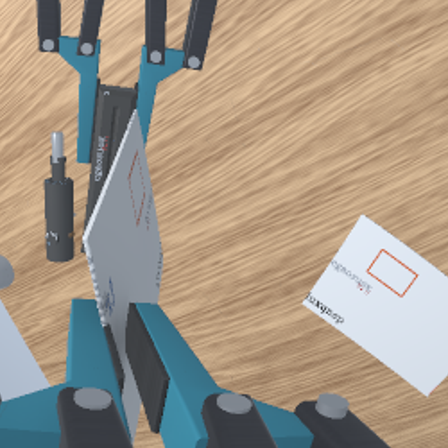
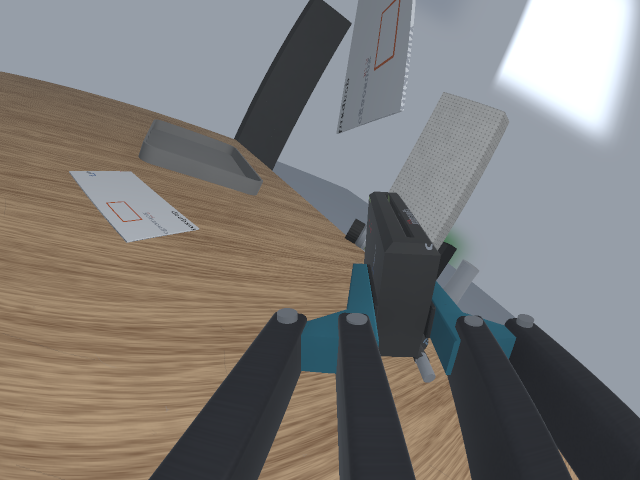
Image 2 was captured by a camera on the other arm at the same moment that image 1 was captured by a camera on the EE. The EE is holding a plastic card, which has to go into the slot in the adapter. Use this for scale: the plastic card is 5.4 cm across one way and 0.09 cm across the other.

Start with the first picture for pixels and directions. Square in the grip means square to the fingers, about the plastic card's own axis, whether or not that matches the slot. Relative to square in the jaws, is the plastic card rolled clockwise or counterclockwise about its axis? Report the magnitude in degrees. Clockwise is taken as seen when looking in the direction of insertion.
Counterclockwise, 18°
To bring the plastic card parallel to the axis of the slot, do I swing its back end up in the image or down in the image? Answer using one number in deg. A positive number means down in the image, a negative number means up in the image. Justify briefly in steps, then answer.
Tip at [150, 188]
50 mm back along its center line: [134, 267]
If it were straight, that would be at [165, 239]
The difference has a component of 31.9 px down in the image
At about 3.9 px/mm, that's 31.9 / 3.9 = 8.2 mm
Its back end leans asin(8.2 / 50) = 9° that way, so its tip points up in the image
=> -9
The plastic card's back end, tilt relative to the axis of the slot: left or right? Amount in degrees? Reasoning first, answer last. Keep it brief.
Tip at [150, 188]
50 mm back along its center line: [134, 267]
If it were straight, that would be at [165, 239]
The difference has a component of 27.5 px left
At about 4.08 px/mm, that's 27.5 / 4.08 = 6.7 mm
Its back end leans asin(6.7 / 50) = 8° that way, so its tip points right
=> Left, 8°
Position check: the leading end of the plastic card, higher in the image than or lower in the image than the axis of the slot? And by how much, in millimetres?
Higher, 4.0 mm
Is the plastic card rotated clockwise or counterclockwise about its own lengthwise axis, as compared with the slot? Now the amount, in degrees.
Counterclockwise, 18°
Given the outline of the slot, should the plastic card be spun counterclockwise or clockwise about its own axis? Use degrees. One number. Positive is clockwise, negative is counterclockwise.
18
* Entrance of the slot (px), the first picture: [108, 179]
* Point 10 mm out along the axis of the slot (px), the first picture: [108, 185]
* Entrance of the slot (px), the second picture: [395, 209]
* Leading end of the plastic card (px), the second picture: [360, 125]
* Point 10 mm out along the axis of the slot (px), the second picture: [398, 181]
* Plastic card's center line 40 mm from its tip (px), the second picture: [376, 18]
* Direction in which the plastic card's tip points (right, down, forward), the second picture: [-0.16, 0.97, 0.20]
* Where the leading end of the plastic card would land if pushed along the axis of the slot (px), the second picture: [356, 210]
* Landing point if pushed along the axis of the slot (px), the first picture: [145, 171]
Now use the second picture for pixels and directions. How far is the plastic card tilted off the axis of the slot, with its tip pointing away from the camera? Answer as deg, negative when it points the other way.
-11
